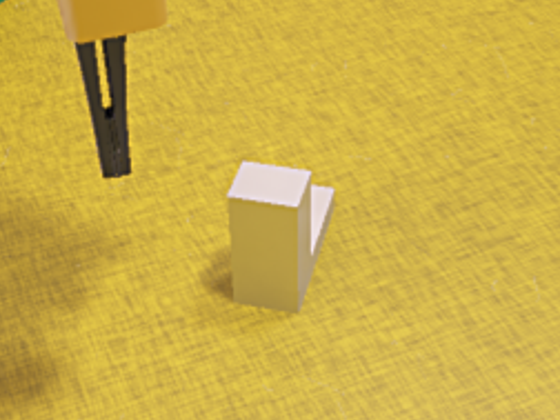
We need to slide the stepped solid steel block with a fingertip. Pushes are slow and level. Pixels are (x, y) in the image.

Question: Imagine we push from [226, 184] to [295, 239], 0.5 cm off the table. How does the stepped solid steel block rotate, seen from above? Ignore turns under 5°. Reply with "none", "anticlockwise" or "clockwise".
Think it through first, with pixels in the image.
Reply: In the image, it goes mostly right.
The center of mass is at [278, 235]. Projected to the push's height, it's at [278, 266].
The push's line passes above the center of mass.
Pushing right, above the center of mass, turns it clockwise.
Answer: clockwise
